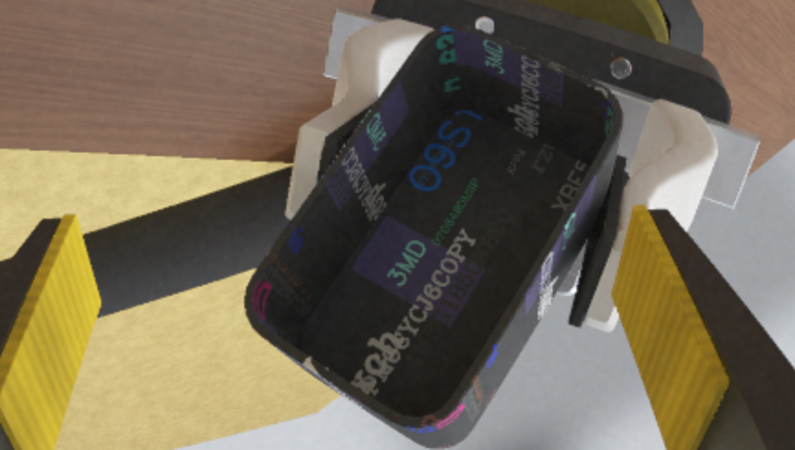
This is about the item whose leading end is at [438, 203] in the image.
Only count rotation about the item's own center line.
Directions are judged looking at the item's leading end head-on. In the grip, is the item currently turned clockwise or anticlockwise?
clockwise
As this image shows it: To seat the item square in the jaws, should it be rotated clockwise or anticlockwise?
anticlockwise
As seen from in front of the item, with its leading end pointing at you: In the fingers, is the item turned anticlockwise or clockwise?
clockwise
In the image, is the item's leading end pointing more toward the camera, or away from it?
toward
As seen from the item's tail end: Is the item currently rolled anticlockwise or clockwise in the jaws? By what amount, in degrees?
11° anticlockwise
